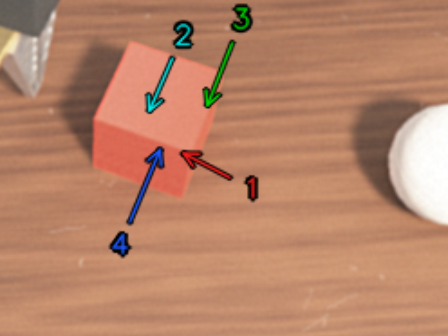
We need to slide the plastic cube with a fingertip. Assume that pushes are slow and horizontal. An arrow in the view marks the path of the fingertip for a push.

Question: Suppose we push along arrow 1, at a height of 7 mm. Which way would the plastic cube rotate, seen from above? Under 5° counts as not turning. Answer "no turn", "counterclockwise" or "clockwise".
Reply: no turn
